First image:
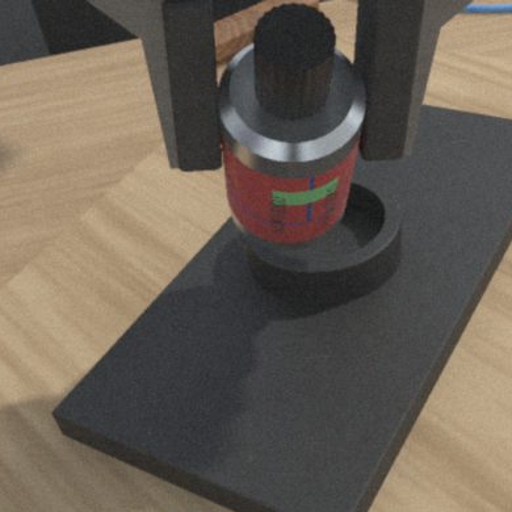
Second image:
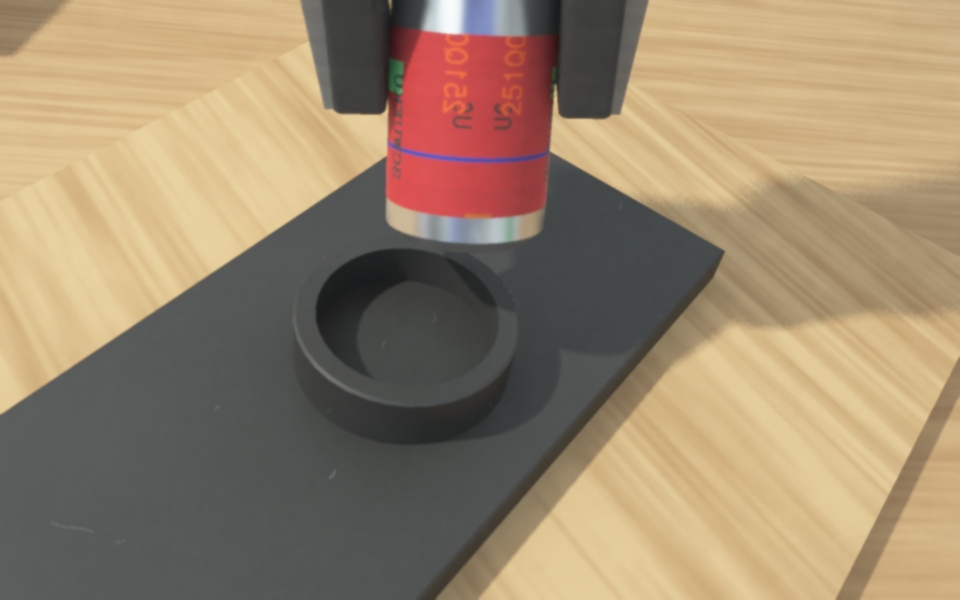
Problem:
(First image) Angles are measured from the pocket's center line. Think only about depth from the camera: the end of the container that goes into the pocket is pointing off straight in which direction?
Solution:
Away from the camera
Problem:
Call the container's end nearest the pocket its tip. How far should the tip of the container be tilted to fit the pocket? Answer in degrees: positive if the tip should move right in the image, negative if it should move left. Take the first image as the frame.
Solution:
+6°
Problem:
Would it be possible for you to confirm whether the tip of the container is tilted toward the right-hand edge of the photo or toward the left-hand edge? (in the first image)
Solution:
It is tilted toward the left-hand edge.
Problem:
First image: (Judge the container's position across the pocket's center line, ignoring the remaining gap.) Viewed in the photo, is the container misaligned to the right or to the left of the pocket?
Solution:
Left
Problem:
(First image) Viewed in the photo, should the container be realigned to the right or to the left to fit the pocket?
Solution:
Right
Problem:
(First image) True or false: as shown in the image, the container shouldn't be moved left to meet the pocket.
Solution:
True
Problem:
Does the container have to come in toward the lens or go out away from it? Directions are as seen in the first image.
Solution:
out
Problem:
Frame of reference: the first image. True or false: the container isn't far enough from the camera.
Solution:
True
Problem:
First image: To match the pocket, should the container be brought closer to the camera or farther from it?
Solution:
Farther
